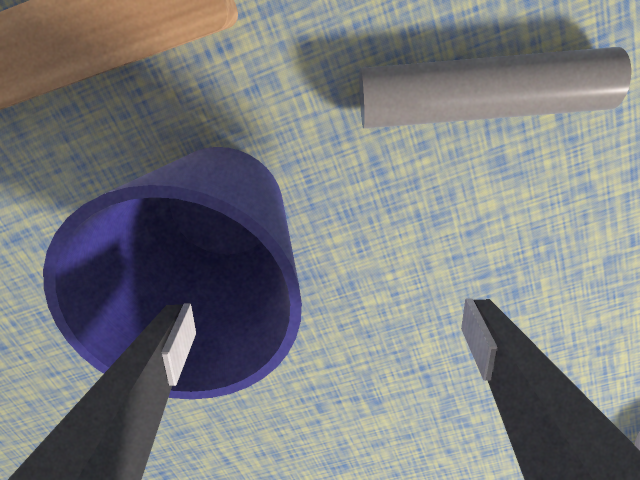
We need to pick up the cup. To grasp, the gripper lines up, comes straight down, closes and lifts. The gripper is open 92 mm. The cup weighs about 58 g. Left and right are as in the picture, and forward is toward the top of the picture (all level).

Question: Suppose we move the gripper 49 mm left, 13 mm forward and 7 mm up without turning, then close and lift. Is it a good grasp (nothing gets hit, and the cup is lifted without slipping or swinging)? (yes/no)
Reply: yes

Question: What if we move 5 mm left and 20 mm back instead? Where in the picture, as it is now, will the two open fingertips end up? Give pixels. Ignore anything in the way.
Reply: [186, 362] and [440, 358]
